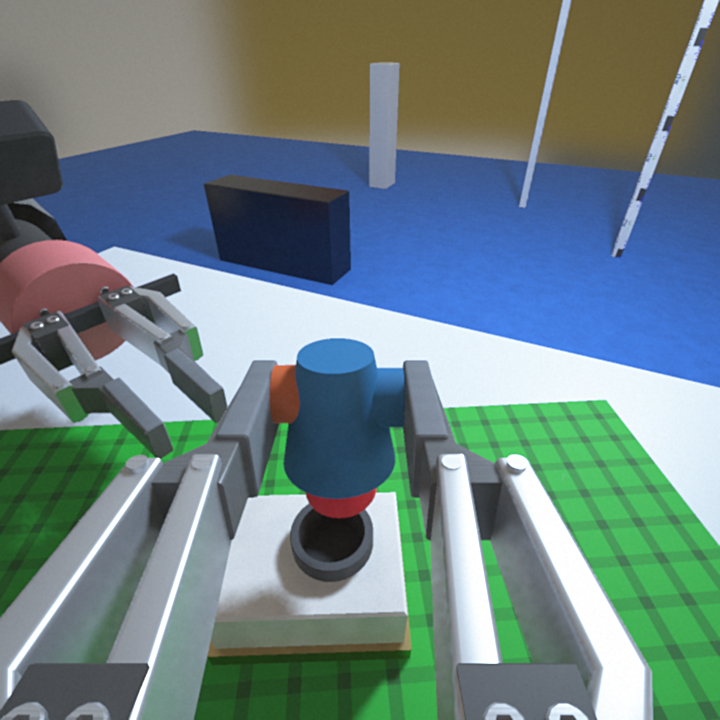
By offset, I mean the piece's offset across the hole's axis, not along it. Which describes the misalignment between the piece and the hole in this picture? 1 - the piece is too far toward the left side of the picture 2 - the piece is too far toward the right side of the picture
2

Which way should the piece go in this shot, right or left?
It should go left.

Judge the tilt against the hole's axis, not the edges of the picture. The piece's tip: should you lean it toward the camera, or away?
away

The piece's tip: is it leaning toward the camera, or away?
toward

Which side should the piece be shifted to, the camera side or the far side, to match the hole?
The far side, 2 mm.

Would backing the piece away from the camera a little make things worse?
No

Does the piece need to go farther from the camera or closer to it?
Farther from the camera, by 2 mm.
